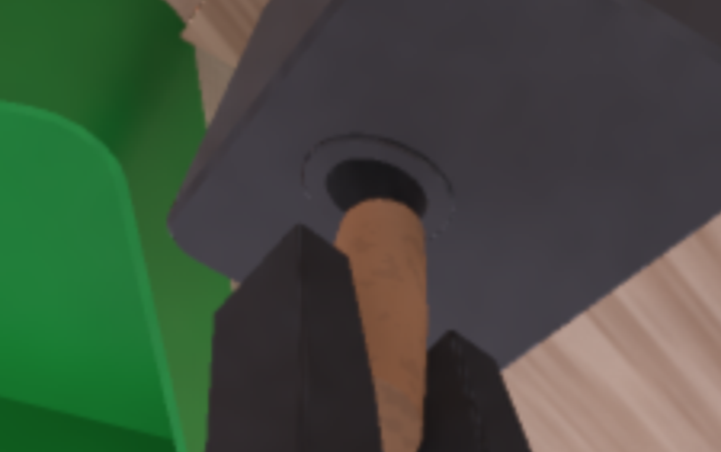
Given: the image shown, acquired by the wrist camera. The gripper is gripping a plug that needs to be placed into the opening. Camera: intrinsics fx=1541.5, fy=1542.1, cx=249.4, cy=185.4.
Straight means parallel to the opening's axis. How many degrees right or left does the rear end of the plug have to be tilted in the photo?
6° left.

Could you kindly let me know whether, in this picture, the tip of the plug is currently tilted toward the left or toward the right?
The tip is tilted toward the left.

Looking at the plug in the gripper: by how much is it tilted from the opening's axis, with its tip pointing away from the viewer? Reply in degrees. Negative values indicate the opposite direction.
+22

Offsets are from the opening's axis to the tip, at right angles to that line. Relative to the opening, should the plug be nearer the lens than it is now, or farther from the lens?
Farther

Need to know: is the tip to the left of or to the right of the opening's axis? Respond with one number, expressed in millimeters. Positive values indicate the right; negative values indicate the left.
+2.7

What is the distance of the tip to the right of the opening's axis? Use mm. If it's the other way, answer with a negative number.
+2.7

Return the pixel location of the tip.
[381, 236]

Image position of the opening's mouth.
[376, 194]

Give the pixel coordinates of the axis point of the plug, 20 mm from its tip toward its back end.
[369, 320]

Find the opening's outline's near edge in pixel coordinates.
[387, 162]

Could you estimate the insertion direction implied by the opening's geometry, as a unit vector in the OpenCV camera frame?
[0.32, -0.74, 0.60]

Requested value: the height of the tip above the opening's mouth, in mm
13.4 mm

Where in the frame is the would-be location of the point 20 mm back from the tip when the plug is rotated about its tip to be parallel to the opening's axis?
[340, 355]

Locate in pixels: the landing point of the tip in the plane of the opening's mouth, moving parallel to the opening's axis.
[407, 163]
